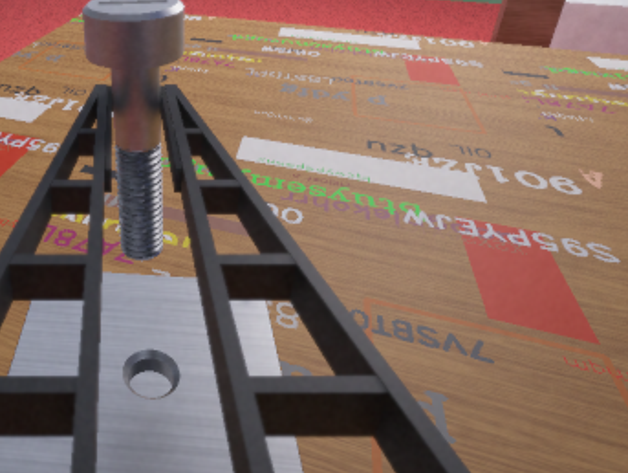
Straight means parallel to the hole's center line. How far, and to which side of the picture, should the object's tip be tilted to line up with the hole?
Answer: 3° to the left
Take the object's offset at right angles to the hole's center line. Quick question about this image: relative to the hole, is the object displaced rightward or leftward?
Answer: It's displaced leftward.
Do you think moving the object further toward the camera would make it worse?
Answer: No
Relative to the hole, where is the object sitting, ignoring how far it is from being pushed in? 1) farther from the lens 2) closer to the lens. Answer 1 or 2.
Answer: 1
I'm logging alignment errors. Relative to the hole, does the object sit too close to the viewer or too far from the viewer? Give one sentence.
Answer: It sits too far from the viewer.
